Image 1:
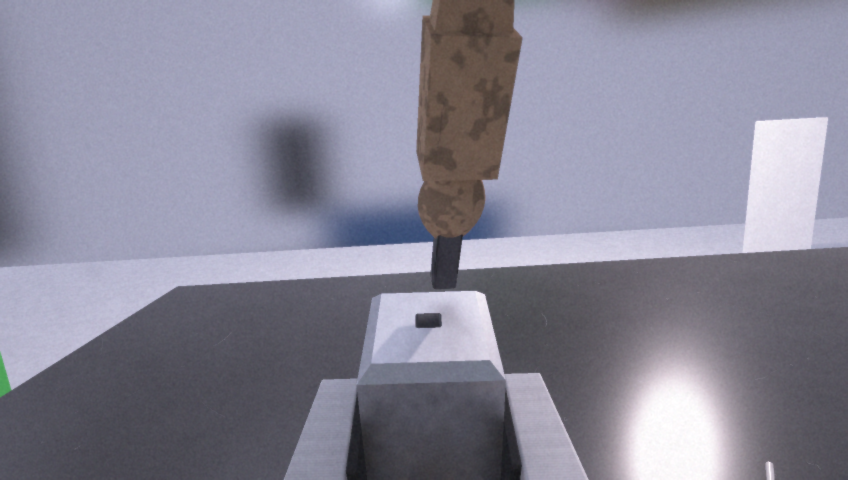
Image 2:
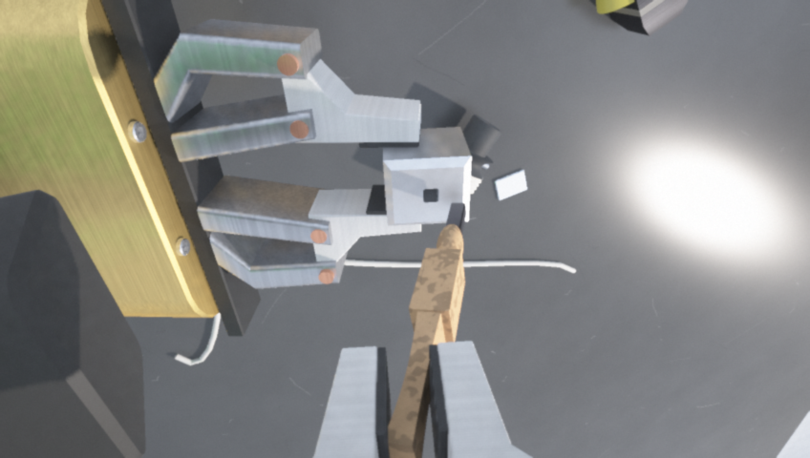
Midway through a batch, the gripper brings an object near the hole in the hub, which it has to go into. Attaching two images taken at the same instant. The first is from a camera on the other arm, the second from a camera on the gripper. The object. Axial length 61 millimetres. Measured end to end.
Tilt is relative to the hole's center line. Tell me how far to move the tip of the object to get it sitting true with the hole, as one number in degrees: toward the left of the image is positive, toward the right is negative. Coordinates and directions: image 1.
-4.8°

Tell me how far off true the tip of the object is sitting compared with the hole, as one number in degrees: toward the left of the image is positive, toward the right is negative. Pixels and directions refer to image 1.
4.8°

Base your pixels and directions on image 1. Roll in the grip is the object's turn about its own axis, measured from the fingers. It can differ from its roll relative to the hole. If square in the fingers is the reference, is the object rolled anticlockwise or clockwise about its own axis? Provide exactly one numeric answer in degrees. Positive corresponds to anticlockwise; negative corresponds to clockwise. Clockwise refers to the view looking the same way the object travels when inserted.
7.2

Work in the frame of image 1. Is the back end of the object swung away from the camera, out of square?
No

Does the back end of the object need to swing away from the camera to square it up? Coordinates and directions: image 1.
Yes

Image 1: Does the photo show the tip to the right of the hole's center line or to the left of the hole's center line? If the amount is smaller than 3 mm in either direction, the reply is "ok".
ok

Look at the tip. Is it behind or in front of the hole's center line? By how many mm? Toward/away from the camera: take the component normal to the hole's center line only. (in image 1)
7 mm behind

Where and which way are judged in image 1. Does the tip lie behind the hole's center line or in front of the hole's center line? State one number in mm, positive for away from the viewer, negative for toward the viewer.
7

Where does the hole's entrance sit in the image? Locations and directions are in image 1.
(428, 320)

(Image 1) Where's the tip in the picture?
(443, 281)

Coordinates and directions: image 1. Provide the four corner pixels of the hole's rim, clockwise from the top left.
(415, 313), (441, 312), (442, 327), (415, 328)

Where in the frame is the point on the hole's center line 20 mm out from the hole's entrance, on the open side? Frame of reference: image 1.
(424, 188)

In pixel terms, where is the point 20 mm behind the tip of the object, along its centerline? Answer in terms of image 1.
(455, 169)

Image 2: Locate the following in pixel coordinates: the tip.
(458, 208)

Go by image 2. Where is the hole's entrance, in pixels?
(430, 195)

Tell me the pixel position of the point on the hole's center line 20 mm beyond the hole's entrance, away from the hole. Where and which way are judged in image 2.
(439, 242)

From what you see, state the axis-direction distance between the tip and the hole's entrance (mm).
3

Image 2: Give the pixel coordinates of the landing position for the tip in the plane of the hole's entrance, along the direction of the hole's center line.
(457, 202)

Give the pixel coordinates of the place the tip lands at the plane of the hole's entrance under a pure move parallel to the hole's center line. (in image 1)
(443, 296)

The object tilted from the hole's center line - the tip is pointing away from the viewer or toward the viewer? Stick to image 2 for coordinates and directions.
toward

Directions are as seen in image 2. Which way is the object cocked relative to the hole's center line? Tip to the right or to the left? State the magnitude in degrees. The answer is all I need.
15.8 deg right
